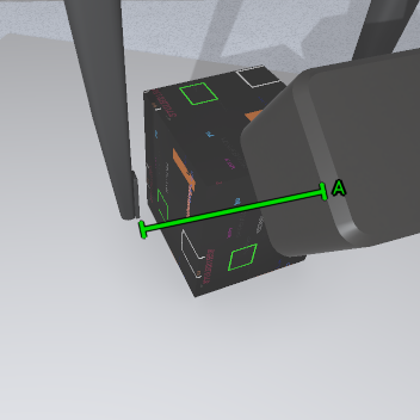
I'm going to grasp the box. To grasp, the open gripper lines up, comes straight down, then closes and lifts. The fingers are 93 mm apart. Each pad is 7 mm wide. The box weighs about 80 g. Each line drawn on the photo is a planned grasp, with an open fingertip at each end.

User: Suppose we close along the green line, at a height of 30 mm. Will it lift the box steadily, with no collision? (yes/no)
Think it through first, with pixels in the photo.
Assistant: Open fingertips: [142, 229] and [323, 191]
Way in: clear.
The fingers overlap it by 46 mm from their tips.
Width at the pads: 62 mm
Once gripped, the pads press on it about 5° from head-on.
Weight: about 80 g
Center of mass: [228, 180], 12 mm horizontally from the middle of where it's gripped
The pads can hold that.
Answer: yes
